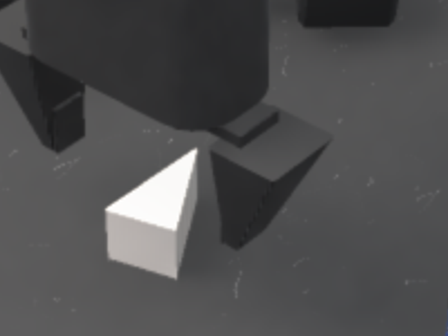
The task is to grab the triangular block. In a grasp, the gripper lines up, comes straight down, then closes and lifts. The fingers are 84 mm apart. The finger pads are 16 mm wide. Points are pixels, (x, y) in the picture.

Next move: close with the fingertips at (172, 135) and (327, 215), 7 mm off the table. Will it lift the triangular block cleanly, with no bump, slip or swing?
No
